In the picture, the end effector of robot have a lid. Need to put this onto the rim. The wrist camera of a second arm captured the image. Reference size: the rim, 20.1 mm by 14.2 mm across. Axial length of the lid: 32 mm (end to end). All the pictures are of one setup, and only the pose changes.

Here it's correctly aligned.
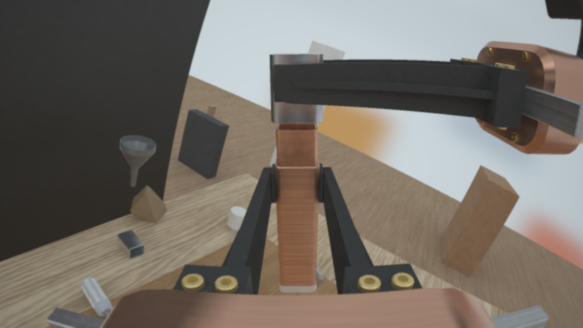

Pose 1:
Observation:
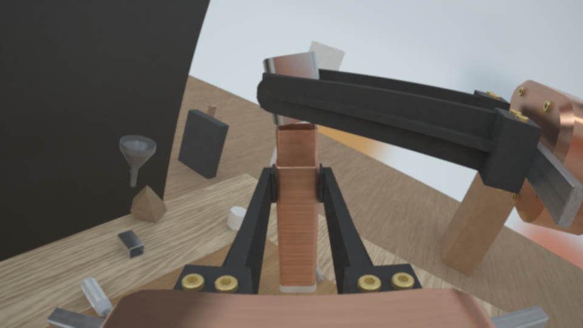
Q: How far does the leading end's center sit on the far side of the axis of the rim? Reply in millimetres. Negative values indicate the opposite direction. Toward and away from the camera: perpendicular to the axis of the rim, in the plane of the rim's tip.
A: 1.9
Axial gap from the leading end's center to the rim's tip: 2.9 mm

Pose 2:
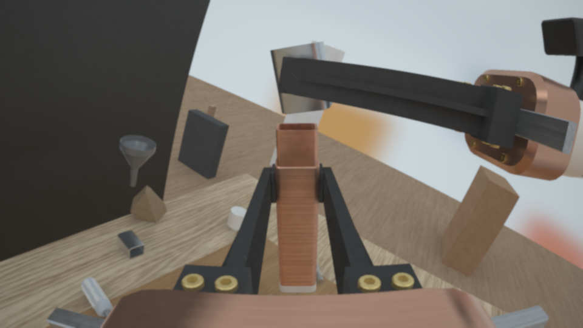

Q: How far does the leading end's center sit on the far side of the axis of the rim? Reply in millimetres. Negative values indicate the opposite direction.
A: 6.8
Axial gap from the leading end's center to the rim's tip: 8.1 mm

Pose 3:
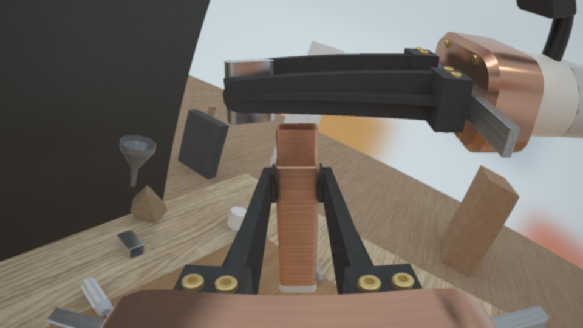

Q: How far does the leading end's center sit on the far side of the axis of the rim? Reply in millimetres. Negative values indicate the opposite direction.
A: 17.0
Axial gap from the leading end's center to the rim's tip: 0.5 mm

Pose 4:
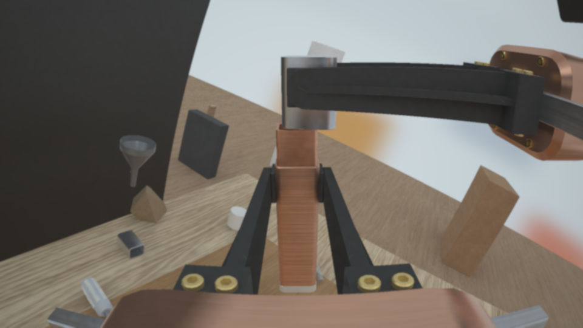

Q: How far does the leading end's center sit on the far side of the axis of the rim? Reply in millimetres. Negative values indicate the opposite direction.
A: -6.7
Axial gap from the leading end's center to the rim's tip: 2.8 mm

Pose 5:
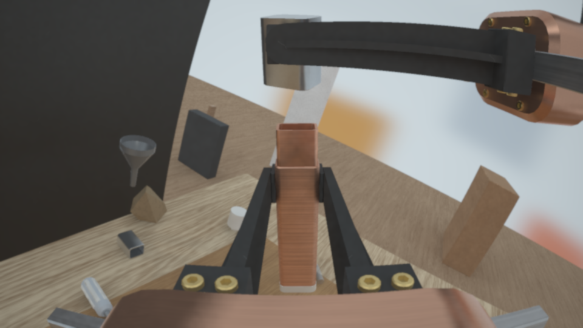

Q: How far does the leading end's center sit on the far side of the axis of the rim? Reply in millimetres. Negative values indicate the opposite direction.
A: 0.1
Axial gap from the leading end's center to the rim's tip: 21.6 mm

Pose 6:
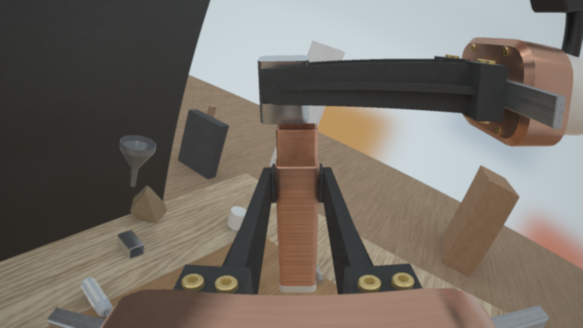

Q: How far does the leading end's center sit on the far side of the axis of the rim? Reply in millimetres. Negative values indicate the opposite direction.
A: 10.6
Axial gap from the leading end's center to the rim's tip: 1.7 mm

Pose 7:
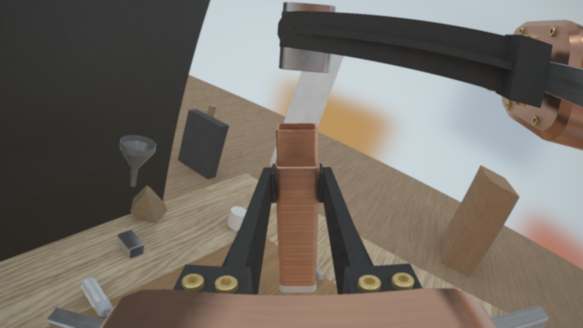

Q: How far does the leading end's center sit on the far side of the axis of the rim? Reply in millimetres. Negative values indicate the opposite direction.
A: 6.4
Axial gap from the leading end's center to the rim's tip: 27.7 mm
